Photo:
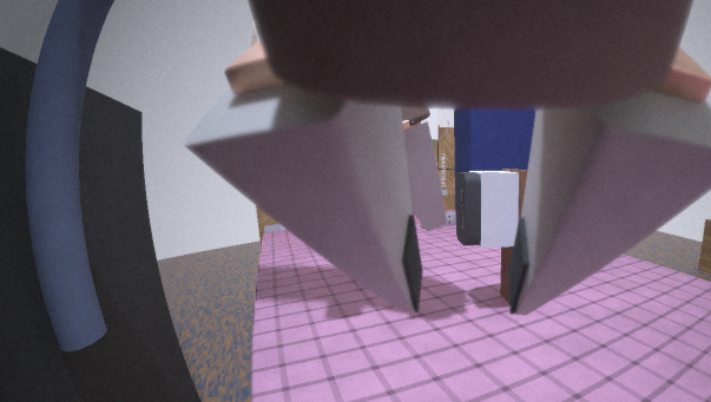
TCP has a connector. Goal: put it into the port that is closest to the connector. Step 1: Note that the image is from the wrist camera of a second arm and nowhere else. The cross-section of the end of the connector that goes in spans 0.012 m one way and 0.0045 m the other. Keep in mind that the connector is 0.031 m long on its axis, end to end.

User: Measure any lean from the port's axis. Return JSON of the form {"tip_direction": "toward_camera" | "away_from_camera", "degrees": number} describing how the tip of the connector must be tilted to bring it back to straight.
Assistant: {"tip_direction": "toward_camera", "degrees": 9}

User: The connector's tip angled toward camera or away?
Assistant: away

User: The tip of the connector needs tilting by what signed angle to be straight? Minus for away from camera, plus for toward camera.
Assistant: +9°
